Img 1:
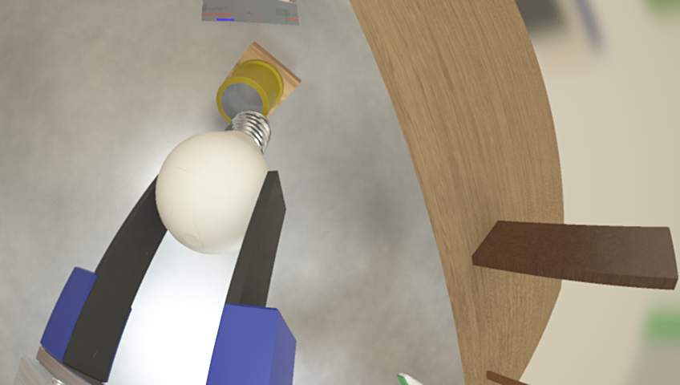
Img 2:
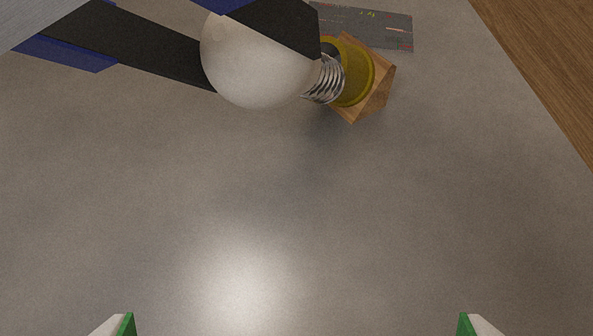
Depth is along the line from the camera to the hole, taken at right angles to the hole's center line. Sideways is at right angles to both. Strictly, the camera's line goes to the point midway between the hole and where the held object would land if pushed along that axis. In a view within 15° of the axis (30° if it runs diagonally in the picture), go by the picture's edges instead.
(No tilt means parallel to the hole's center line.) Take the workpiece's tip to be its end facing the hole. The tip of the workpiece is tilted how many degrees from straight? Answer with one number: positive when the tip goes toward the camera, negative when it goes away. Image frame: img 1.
-3°

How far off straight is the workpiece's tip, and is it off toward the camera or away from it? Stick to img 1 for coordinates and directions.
3°, away from the camera

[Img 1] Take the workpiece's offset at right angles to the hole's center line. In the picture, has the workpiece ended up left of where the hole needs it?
No

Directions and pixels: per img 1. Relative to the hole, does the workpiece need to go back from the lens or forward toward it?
Forward toward the lens, 4.4 mm.

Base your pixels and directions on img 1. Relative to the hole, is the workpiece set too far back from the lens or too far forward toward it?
Too far back from the lens, 4.4 mm.

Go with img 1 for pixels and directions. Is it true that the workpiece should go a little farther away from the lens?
No
